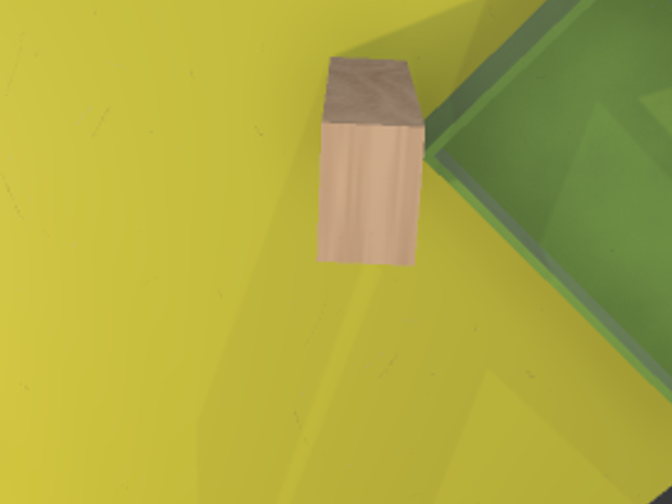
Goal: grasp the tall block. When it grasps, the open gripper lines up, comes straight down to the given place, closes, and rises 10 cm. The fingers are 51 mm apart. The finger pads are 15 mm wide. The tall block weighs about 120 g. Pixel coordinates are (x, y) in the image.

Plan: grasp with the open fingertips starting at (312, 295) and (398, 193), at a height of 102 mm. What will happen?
A finger hits the tall block on the way in.
